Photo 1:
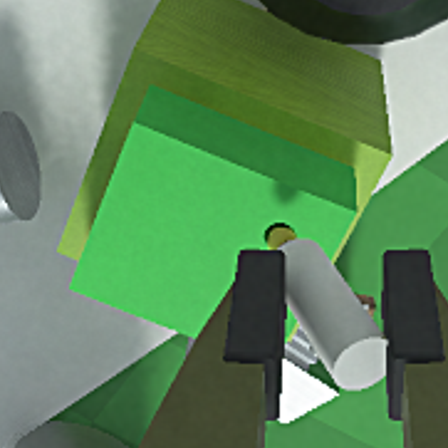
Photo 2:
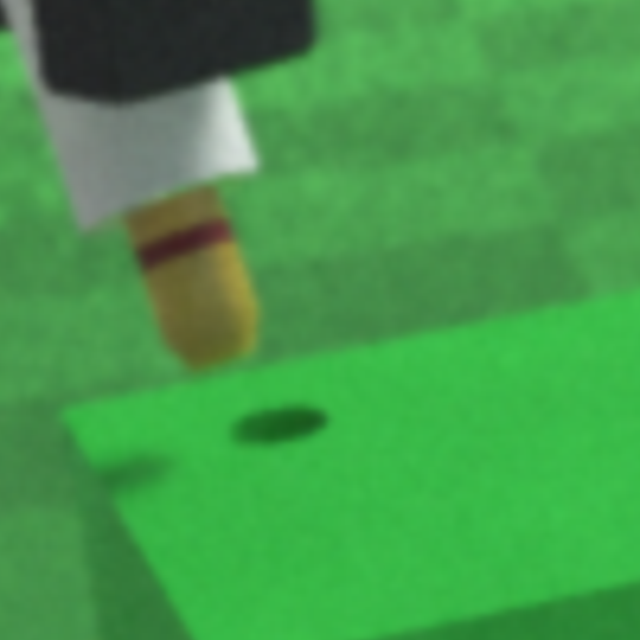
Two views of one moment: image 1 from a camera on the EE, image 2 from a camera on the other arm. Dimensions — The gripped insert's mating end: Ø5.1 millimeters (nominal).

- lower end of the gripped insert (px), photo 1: (278, 235)
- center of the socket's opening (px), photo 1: (280, 236)
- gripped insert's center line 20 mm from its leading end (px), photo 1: (323, 303)
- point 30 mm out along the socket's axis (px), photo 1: (270, 343)
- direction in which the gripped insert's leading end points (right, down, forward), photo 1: [-0.39, -0.36, 0.85]
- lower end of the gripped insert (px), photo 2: (223, 363)
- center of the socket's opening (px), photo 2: (276, 425)
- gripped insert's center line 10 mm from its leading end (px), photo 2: (159, 173)
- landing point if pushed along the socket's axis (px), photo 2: (234, 442)
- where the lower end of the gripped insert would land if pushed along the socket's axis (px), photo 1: (279, 222)

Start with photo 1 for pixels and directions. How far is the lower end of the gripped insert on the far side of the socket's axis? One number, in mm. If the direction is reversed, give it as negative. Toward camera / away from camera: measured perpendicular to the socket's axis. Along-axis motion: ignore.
-3

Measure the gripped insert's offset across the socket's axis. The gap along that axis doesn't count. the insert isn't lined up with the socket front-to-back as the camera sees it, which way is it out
forward, toward the camera

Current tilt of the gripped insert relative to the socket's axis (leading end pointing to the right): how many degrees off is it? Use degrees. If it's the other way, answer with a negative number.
-23

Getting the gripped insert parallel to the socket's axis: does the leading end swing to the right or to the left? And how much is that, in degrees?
23° right

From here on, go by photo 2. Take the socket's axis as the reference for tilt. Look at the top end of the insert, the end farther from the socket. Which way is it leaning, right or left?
Left

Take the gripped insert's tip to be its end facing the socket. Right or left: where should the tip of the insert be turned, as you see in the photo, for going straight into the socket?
left

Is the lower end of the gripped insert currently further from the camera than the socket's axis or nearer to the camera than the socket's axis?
nearer

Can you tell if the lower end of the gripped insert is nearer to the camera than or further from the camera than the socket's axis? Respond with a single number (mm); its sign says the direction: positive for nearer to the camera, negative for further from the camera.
2
